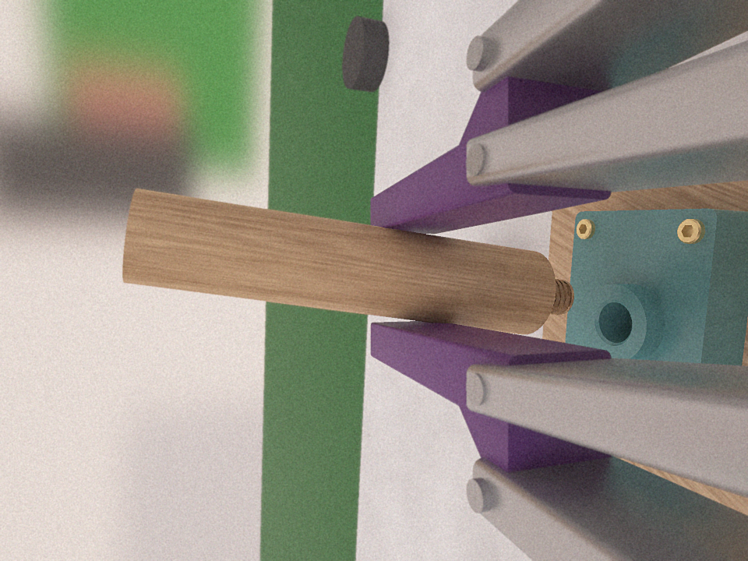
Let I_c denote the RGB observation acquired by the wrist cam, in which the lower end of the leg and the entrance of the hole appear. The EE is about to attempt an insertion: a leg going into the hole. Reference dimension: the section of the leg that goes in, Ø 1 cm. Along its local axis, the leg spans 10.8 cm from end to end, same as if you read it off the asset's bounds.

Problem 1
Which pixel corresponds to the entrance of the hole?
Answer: (612, 322)
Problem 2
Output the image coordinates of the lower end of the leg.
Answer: (562, 297)
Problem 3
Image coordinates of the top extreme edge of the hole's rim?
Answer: (611, 302)
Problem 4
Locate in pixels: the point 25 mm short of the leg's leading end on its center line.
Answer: (485, 286)
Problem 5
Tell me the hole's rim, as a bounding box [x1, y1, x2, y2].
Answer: [596, 302, 629, 342]
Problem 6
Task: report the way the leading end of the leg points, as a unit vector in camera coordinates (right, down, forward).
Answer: [0.92, 0.13, 0.36]
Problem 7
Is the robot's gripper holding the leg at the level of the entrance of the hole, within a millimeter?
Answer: no
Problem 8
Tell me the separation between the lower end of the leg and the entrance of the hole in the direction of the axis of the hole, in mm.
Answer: 12 mm
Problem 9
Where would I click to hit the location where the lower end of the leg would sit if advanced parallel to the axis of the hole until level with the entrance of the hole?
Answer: (596, 297)
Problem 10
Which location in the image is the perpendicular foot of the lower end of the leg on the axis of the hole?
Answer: (577, 324)
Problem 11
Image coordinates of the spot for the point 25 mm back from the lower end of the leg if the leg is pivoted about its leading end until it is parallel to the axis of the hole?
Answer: (484, 298)
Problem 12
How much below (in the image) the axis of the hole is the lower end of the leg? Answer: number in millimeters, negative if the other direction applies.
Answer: -7
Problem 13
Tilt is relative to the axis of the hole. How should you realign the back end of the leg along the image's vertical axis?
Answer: Tilt it down
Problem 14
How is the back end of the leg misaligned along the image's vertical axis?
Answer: Tilted up
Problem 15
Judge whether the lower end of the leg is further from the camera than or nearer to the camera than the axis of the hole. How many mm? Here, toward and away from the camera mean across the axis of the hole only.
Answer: further, 5 mm
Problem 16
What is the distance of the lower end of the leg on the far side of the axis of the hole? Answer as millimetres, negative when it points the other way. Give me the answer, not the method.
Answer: 5
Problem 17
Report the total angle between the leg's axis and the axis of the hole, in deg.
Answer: 7.2 degrees
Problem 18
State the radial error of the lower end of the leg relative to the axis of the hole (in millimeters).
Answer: 9 mm
